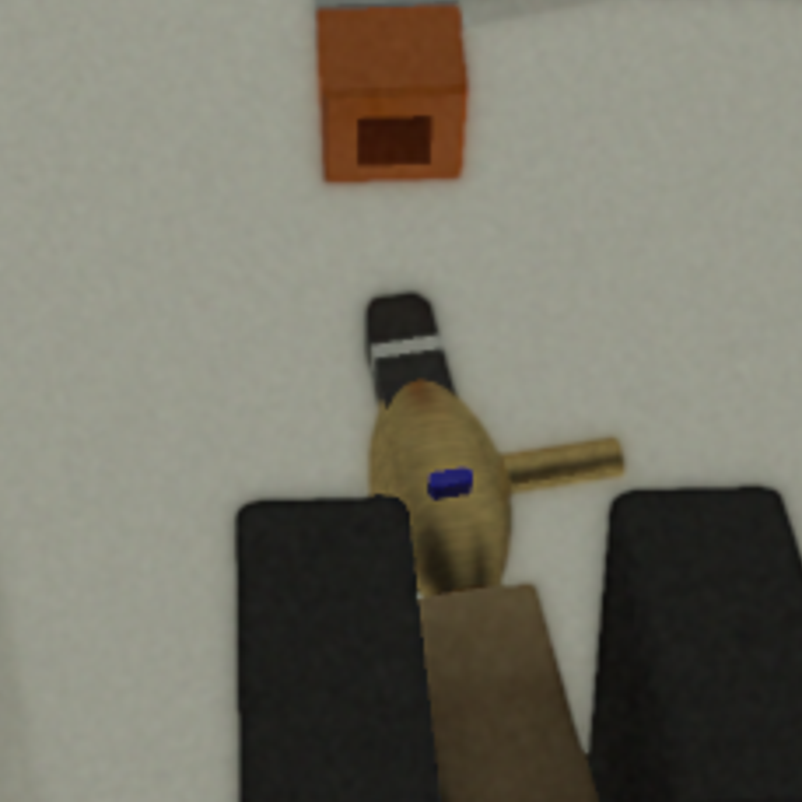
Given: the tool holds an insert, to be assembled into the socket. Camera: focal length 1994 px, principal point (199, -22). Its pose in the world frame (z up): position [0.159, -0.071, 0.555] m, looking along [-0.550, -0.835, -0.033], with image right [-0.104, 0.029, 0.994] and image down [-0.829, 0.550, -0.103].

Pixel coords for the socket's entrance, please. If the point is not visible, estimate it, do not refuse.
(394, 141)

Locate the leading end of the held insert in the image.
(391, 304)

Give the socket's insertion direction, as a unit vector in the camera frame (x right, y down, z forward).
[0.00, -0.70, 0.71]

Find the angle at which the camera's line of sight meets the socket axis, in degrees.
50 deg

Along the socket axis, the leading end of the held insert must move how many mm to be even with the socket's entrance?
6.4 mm

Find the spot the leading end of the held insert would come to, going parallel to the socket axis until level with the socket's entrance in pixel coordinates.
(383, 214)

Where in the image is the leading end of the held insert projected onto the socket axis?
(403, 232)

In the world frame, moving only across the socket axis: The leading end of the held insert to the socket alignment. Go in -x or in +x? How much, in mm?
+x, 6.3 mm

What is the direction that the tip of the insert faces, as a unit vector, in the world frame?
[0.24, -0.97, -0.09]

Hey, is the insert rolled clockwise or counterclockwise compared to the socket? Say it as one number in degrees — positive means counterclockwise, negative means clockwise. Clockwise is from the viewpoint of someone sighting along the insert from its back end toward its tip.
0

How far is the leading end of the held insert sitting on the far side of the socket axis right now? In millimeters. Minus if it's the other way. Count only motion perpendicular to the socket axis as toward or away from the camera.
6.4

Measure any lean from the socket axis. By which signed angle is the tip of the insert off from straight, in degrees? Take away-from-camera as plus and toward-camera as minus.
-3°

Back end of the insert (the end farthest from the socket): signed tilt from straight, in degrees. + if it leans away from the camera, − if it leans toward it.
3°

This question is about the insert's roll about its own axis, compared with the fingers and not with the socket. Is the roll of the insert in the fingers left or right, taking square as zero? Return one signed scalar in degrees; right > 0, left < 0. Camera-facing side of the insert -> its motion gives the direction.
0

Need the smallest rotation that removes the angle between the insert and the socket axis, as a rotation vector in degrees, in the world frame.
[-8, -2, -3]

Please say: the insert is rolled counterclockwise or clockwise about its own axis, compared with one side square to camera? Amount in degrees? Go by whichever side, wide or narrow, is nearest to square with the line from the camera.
Clockwise, 9 deg

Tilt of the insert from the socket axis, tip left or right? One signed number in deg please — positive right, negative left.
-8

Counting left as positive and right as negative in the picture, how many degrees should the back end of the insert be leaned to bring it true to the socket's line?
8°
